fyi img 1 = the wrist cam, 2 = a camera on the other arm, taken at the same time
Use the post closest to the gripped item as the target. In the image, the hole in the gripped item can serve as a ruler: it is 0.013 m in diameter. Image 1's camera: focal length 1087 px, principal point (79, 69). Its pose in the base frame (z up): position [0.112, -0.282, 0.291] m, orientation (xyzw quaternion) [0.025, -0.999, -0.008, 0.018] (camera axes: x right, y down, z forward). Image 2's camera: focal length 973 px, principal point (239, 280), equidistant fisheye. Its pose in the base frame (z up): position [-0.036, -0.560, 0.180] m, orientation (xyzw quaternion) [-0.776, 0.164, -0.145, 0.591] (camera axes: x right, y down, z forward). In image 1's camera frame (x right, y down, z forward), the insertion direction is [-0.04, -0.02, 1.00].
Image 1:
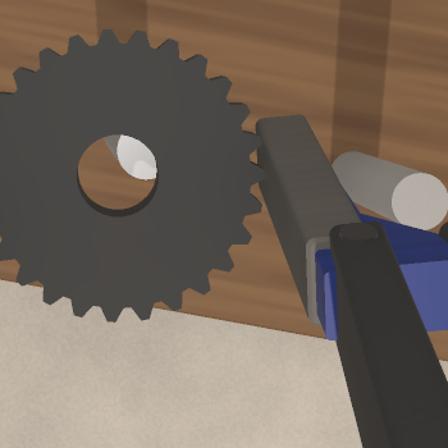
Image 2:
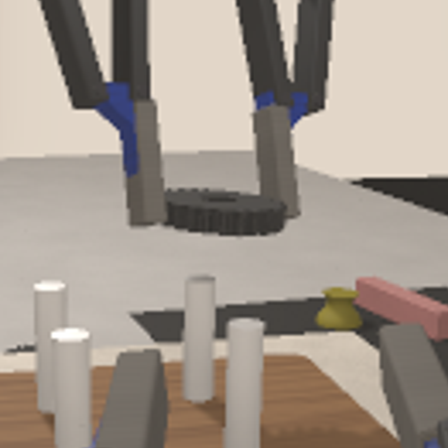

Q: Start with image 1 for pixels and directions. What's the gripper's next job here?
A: Swing the gripped item's back end 3° to the right, pivoting on its leading end. Move the gripped item 7 mm to the right and 2 mm toward the top of the picture. Then slide it straight on.
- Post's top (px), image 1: (146, 150)
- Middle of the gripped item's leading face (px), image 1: (117, 170)
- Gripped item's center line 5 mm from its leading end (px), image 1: (117, 173)
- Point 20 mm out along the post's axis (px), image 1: (158, 161)
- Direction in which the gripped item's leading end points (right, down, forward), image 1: [0.02, -0.02, 1.00]
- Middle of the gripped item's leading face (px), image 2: (217, 222)
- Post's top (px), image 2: (200, 278)
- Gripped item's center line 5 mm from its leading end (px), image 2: (218, 208)
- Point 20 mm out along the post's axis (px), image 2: (201, 221)
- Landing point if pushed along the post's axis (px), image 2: (215, 275)
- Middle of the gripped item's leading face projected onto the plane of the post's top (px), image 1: (109, 158)

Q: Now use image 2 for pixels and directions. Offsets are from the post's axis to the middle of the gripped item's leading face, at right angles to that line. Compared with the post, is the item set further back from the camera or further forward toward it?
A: Further back

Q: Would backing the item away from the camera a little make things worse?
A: Yes

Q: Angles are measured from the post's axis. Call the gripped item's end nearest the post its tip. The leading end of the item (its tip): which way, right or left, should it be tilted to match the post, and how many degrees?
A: Right, 3°

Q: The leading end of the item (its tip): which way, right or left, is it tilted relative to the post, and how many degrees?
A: Left, 3°
